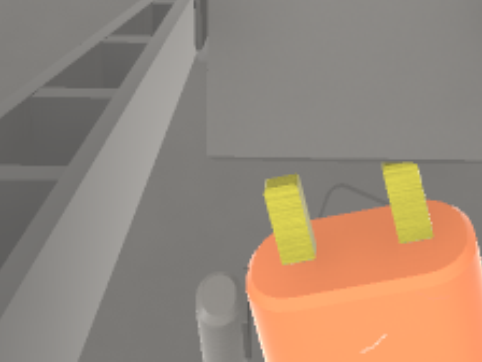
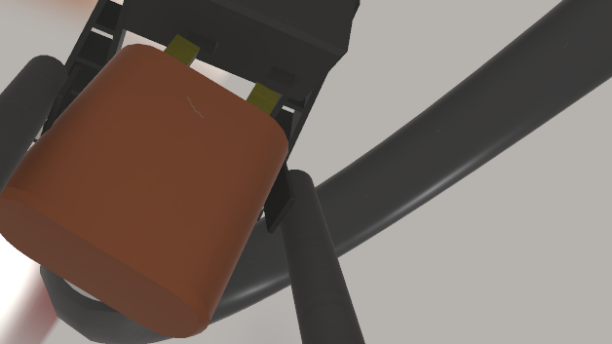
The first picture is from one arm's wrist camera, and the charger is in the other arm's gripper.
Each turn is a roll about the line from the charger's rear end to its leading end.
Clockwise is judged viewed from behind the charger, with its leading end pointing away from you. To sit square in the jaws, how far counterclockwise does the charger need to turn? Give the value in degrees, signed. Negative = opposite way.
-6

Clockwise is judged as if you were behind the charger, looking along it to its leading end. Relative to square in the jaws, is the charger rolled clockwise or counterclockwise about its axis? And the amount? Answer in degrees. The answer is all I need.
counterclockwise, 6 deg

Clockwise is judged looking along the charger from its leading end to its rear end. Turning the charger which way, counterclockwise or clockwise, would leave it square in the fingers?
counterclockwise
